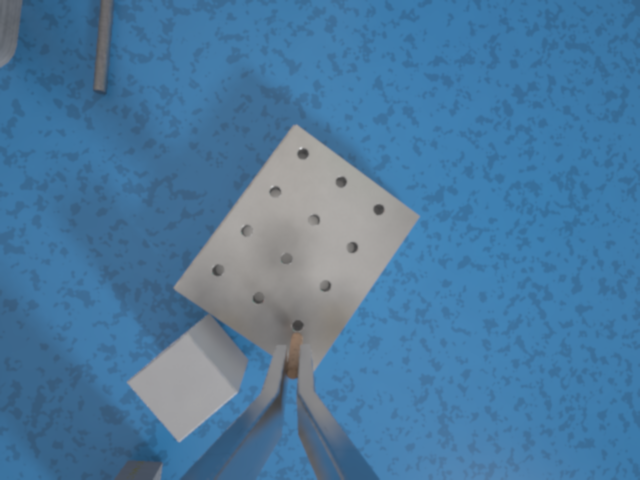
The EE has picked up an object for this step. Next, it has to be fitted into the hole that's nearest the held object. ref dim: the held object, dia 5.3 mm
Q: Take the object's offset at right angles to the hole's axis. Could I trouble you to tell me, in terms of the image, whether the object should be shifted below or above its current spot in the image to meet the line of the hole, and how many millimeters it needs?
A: Above, 5 mm
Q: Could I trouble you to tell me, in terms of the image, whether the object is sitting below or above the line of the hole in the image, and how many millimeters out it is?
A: Below, 5 mm
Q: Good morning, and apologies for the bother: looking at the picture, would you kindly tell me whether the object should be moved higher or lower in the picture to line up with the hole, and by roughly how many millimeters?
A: Higher, by 5 mm
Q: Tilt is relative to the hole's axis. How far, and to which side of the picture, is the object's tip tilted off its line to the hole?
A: 5° to the right
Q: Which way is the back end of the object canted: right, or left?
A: It's canted left.
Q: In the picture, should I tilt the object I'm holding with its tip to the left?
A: Yes
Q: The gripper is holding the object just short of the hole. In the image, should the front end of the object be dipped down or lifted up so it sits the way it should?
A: down
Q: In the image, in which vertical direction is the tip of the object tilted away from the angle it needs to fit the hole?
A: Up
